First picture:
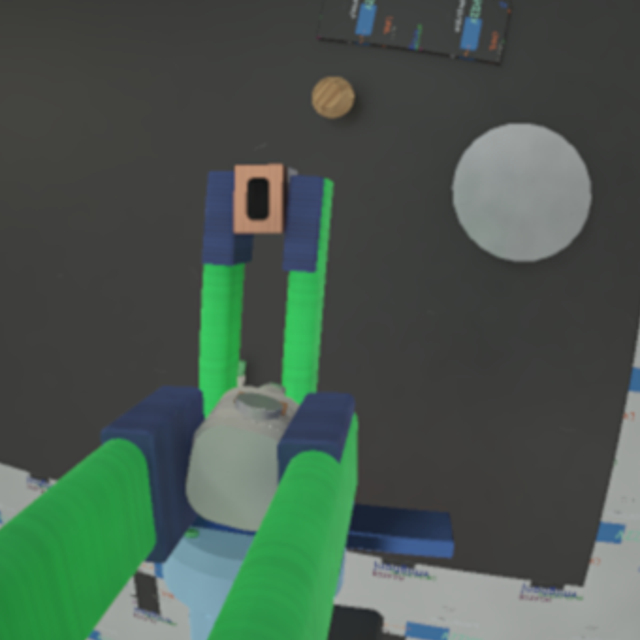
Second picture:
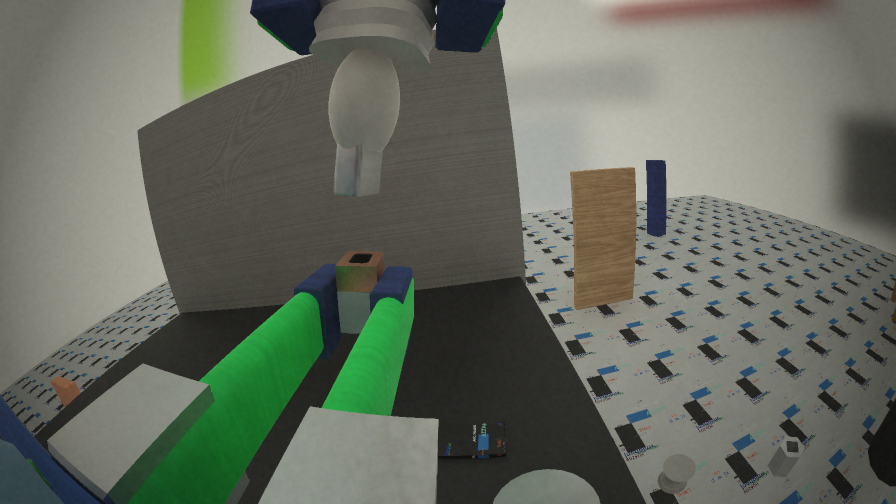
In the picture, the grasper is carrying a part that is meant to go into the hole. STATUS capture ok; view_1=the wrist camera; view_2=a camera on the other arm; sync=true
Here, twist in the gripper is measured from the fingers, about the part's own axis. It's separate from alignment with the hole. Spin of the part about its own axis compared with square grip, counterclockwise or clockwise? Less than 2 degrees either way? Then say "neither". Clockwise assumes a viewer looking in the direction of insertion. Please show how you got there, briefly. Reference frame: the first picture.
Across its tip, its midline runs from (263, 400) to (282, 405)
Square in the fingers, that would run from (263, 403) to (282, 403)
So it's rolled about 14° clockwise
Answer: Clockwise
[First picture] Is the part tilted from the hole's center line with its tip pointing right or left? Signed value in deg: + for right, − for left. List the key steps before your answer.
Tip at (273, 403)
30 mm back along its center line: (253, 446)
If it were straight, that would be at (242, 446)
The difference has a component of 10.5 px right
At about 4.81 px/mm, that's 10.5 / 4.81 = 2.2 mm
Its rear end leans asin(2.2 / 30) = 4° that way, so its tip points left
Answer: -4
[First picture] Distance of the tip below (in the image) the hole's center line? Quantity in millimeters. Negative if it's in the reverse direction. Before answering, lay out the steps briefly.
Tip at (273, 403), hole at (258, 199)
Gap along the axis ≈ 25.7 mm
Pushed straight in, it lands at (291, 376)
Its miss has a component of 179.5 px toward the bottom of the picture
Scale that way ≈ 3.57 px/mm
Offset = 179.5 / 3.57 = 50.3 mm
Answer: +50.3
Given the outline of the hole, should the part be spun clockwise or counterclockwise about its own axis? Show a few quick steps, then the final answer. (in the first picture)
Across its tip, its midline runs from (263, 400) to (282, 405)
Matched to the hole, that would run from (263, 403) to (282, 403)
So it's rolled about 14° clockwise
Answer: Counterclockwise
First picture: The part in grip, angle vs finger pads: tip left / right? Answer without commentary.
Left
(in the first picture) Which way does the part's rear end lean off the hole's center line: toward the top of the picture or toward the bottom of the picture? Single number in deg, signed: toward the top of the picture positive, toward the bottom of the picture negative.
0
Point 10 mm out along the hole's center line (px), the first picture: (249, 198)
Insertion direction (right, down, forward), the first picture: [0.05, -0.22, 0.97]
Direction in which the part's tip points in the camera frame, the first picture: [-0.02, -0.22, 0.98]
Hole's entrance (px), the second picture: (361, 258)
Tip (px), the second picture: (357, 193)
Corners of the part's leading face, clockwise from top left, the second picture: (332, 194), (357, 191), (379, 193), (357, 197)
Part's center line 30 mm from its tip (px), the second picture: (376, 30)
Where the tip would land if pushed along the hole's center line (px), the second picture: (362, 327)
